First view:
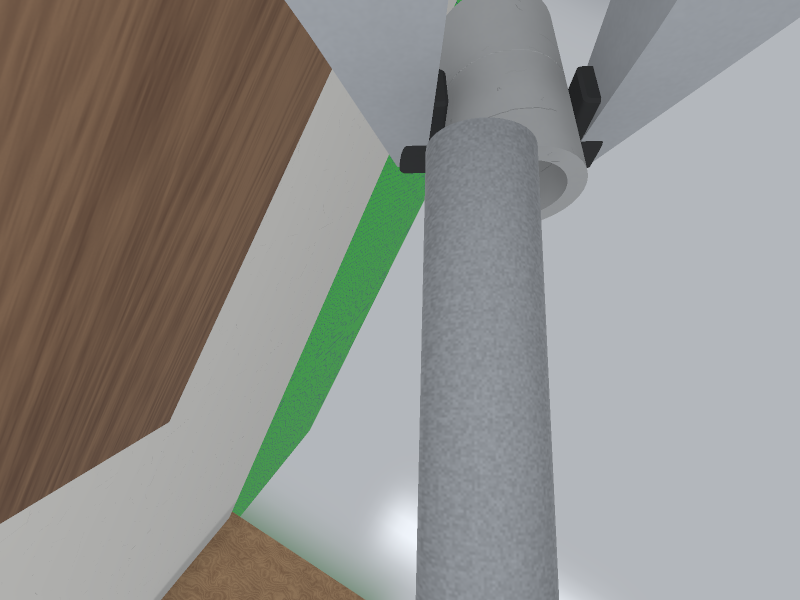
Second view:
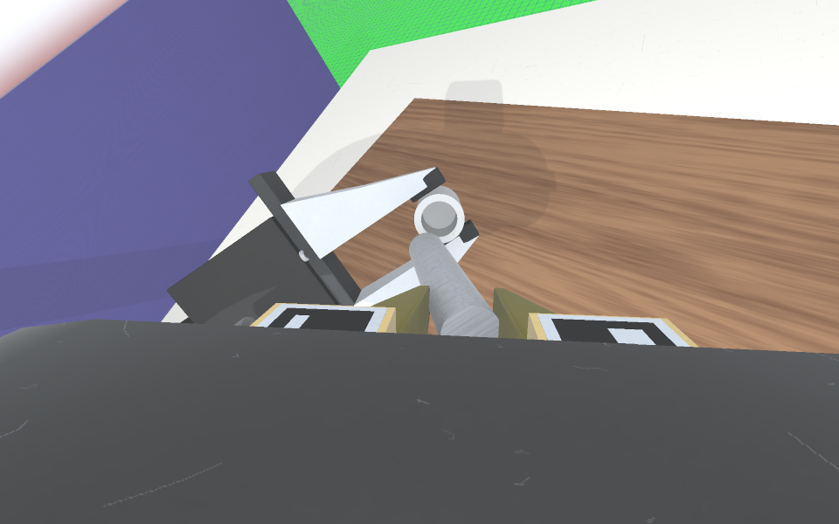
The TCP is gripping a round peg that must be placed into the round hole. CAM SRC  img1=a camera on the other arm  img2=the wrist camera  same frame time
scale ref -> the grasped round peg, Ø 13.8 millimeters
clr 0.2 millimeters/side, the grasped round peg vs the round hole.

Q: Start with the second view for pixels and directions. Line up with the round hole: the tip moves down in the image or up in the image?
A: Up
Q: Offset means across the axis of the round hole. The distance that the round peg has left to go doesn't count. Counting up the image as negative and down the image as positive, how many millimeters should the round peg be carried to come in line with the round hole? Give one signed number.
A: -12.0 mm
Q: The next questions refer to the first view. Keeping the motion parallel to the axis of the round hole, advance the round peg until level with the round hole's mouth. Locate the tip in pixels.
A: [479, 142]
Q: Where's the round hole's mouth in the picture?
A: [517, 191]
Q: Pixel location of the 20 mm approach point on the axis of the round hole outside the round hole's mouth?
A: [538, 318]
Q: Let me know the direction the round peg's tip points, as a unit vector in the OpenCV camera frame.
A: [0.03, -0.96, 0.27]
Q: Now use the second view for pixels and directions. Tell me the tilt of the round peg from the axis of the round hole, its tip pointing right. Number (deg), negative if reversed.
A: -9
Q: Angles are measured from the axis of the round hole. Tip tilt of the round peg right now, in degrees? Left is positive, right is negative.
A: +9°
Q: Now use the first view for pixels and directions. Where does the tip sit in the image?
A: [480, 151]
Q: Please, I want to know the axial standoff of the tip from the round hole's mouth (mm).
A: 1.5 mm
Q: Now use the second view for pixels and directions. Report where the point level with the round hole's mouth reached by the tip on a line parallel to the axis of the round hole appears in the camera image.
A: [426, 248]
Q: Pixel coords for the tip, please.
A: [426, 249]
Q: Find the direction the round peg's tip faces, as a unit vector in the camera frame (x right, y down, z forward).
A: [-0.10, -0.26, 0.96]
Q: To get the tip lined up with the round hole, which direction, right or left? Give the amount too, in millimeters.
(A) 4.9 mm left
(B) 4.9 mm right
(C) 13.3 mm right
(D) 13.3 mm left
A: B
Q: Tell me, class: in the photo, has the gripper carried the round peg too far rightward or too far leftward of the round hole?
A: It has carried it too far leftward.
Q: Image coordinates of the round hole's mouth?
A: [439, 219]
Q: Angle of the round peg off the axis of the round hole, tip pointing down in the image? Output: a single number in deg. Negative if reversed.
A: 1
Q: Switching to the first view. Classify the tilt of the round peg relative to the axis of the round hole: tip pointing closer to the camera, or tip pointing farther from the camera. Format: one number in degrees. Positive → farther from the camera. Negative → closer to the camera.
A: -6
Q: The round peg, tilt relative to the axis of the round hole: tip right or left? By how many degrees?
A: Right, 6°
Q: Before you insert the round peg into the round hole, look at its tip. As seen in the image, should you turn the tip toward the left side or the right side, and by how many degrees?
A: The left side, 6 degrees
